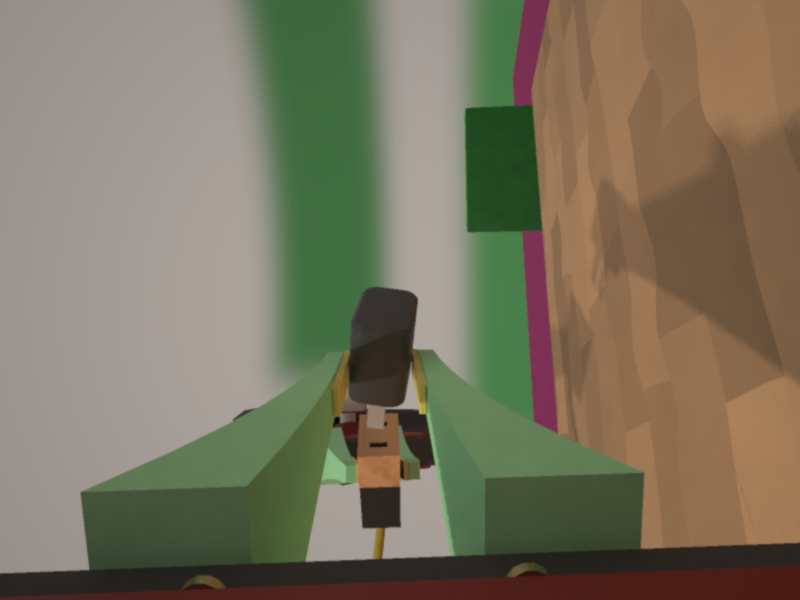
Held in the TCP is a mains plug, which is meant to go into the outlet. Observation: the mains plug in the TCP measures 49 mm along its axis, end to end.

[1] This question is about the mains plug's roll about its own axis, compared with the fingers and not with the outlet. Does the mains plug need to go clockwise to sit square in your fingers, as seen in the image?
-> No
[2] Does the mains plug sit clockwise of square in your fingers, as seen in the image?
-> Yes
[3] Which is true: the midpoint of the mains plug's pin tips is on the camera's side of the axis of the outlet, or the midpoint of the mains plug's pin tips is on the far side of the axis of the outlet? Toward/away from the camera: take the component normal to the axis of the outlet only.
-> camera's side
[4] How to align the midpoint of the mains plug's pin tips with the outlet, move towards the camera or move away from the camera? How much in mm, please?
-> 13.5 mm away
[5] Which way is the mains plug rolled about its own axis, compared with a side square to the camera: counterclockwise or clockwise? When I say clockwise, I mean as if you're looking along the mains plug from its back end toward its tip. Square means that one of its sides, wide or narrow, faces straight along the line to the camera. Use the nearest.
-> clockwise
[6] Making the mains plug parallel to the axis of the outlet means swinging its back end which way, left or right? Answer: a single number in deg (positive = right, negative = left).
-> -5
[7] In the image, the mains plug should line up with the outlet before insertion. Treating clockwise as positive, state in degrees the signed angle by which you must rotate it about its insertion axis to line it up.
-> -9°
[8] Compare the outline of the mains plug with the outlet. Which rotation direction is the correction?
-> Counterclockwise
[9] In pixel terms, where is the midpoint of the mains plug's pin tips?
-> (377, 416)
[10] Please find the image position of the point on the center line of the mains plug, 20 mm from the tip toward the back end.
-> (381, 375)
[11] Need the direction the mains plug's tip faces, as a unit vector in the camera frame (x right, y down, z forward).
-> [-0.08, 0.87, 0.48]
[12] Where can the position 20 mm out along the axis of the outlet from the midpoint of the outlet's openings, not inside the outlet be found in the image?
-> (377, 398)
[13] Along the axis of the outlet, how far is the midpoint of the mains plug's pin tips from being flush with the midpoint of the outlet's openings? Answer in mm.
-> 22.4 mm
